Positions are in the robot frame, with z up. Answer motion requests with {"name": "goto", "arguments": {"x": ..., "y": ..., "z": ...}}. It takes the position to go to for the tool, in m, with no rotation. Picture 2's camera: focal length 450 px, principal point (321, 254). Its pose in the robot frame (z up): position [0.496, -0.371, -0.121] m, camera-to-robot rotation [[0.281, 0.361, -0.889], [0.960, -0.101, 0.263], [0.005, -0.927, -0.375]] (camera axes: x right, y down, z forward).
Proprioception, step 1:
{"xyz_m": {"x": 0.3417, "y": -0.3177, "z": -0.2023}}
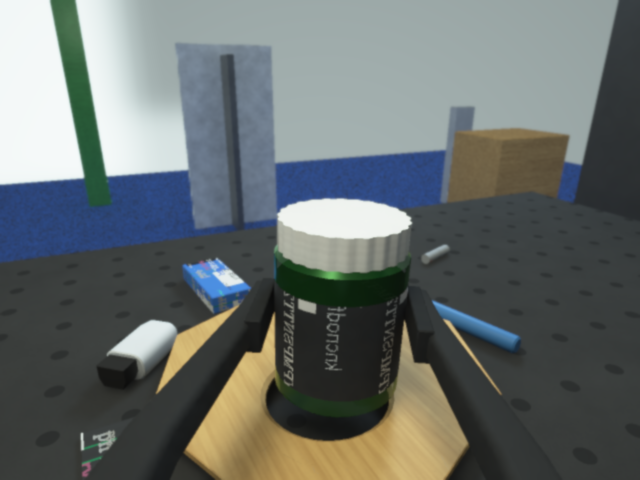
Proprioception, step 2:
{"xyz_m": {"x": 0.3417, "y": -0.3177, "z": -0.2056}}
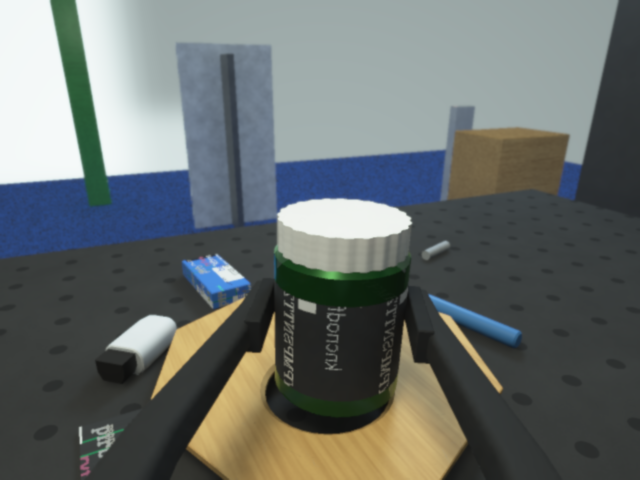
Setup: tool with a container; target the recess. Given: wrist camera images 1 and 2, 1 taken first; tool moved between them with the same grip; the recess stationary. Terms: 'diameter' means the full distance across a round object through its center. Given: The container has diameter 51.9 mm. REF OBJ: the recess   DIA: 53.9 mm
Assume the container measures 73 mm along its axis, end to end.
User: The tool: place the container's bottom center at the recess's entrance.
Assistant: {"name": "goto", "arguments": {"x": 0.3408, "y": -0.3212, "z": -0.2094}}

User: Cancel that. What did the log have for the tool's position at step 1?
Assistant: {"x": 0.3417, "y": -0.3177, "z": -0.2023}

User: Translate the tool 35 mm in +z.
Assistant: {"name": "goto", "arguments": {"x": 0.3417, "y": -0.3177, "z": -0.1706}}
